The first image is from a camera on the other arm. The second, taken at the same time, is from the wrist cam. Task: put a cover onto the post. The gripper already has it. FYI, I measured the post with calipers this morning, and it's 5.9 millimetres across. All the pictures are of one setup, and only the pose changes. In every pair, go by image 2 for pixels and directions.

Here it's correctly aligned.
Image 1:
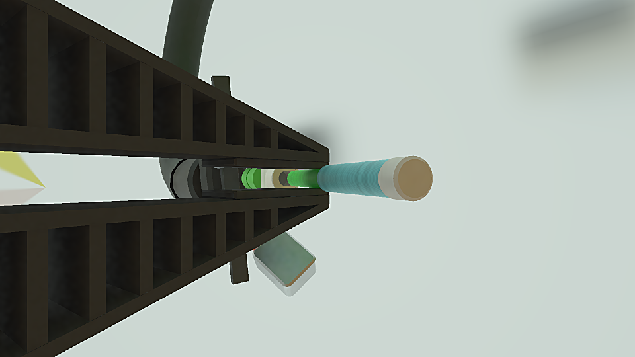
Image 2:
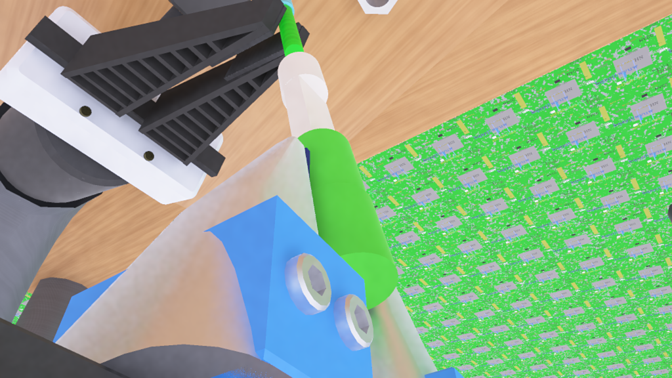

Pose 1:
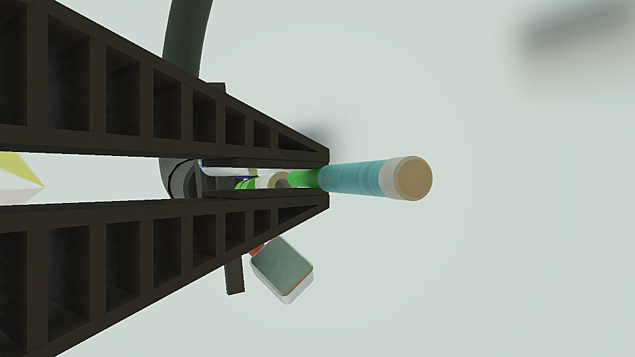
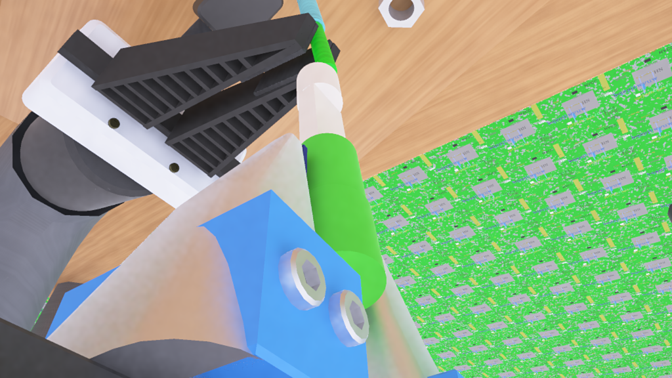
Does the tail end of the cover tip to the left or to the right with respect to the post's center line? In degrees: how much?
left, 3°

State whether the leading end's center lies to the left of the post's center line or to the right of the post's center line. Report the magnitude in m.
left, 0.0037 m

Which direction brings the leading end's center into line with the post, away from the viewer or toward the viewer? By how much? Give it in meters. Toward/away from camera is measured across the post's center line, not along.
away, 0.0018 m
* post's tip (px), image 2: (327, 72)
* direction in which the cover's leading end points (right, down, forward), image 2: [-0.08, -0.59, 0.80]
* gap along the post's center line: 0.0081 m

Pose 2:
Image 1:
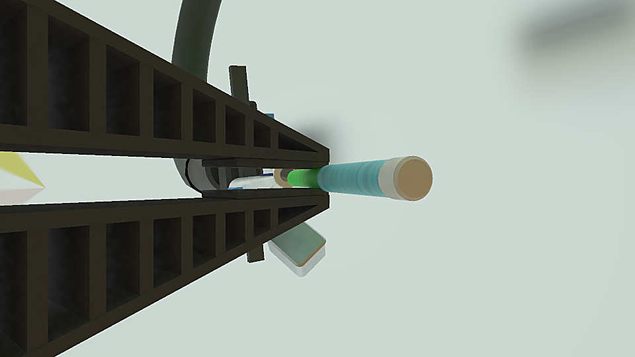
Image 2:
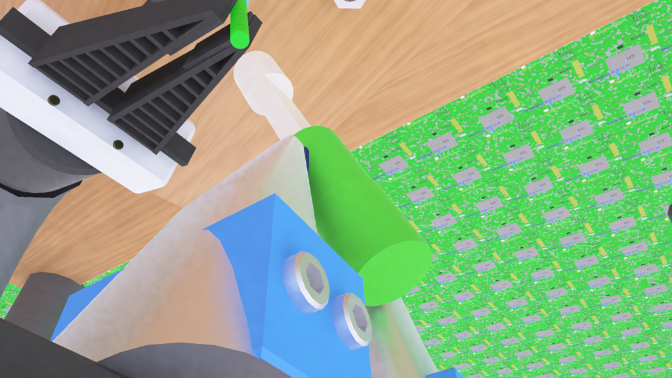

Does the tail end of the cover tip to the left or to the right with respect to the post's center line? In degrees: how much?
right, 14°

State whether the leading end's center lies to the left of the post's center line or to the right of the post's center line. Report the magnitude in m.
right, 0.0037 m

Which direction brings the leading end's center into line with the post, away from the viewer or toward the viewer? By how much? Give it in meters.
away, 0.0011 m
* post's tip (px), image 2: (239, 39)
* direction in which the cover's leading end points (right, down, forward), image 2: [-0.41, -0.59, 0.70]
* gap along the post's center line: 0.0255 m

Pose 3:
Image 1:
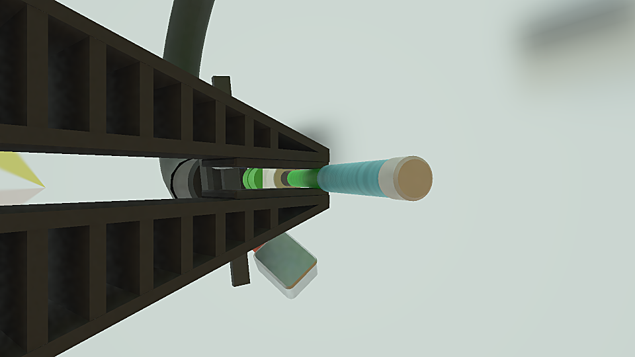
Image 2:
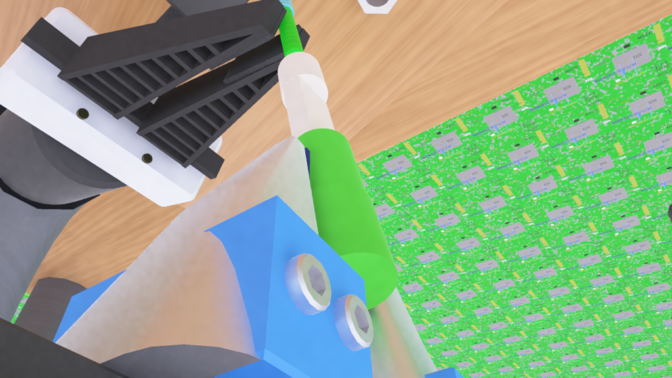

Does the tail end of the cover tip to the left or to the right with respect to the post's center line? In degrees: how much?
0°

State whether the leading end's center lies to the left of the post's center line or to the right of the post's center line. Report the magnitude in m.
right, 0.0001 m

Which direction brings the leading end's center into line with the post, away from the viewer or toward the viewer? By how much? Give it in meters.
0.0000 m
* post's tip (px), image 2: (295, 57)
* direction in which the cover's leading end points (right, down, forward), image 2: [-0.17, -0.62, 0.77]
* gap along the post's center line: 0.0099 m

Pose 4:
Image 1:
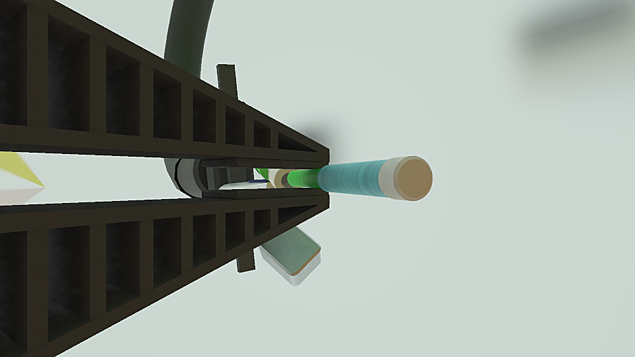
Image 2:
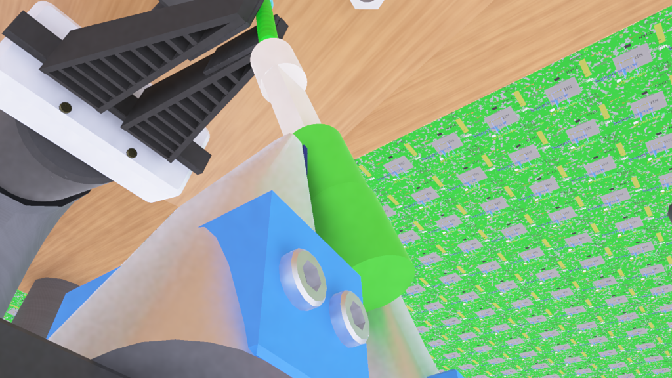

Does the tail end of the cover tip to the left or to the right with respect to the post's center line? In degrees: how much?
right, 8°

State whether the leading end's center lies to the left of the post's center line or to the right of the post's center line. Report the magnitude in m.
right, 0.0003 m

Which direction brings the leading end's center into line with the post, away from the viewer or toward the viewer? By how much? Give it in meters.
away, 0.0012 m
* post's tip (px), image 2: (269, 45)
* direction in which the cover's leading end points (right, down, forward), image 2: [-0.30, -0.66, 0.69]
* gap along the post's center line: 0.0123 m

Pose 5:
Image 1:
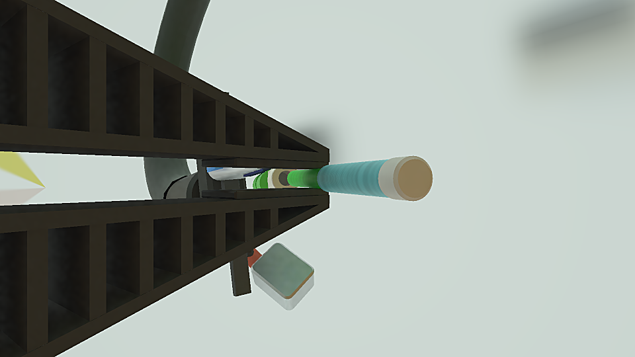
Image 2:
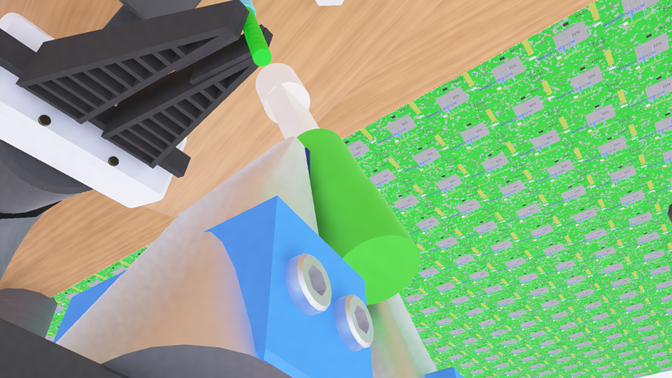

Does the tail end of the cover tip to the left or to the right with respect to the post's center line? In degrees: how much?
right, 3°

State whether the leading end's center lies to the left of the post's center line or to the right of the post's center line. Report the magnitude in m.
right, 0.0012 m

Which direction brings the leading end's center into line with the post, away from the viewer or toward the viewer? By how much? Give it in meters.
away, 0.0004 m
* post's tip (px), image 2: (262, 57)
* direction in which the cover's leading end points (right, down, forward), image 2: [-0.30, -0.55, 0.78]
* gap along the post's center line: 0.0184 m
